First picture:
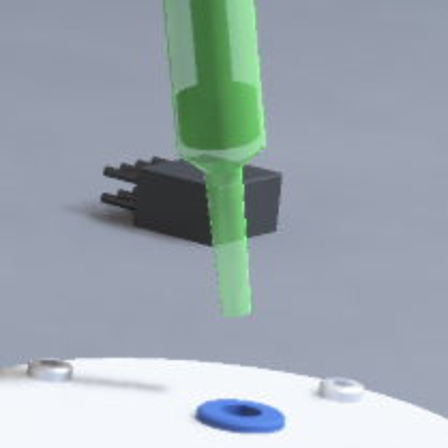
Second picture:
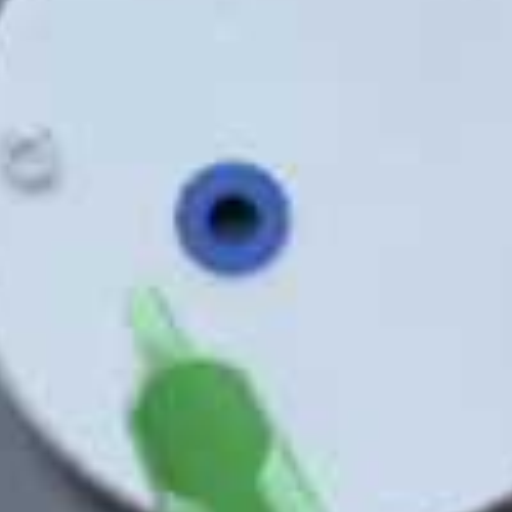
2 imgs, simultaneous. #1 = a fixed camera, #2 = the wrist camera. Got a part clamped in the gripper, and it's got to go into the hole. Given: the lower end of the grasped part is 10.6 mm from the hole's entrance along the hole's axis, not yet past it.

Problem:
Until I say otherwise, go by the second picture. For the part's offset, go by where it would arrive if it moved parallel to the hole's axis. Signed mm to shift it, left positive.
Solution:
-10 mm

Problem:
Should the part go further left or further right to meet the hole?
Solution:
right

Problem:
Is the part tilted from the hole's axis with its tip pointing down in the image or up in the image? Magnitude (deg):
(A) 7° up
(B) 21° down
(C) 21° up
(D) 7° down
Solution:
A

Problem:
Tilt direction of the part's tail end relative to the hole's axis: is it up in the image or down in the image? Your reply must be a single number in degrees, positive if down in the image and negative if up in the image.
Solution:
7

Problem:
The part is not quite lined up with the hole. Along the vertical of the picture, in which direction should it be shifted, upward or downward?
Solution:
Upward
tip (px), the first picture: [235, 311]
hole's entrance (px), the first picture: [241, 410]
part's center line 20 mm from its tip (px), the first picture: [223, 171]
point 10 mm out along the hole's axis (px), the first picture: [249, 337]
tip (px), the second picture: [140, 301]
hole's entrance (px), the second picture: [233, 220]
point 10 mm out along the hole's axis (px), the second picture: [238, 244]
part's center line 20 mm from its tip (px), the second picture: [182, 389]
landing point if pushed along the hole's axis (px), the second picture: [140, 272]
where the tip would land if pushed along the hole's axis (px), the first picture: [227, 387]
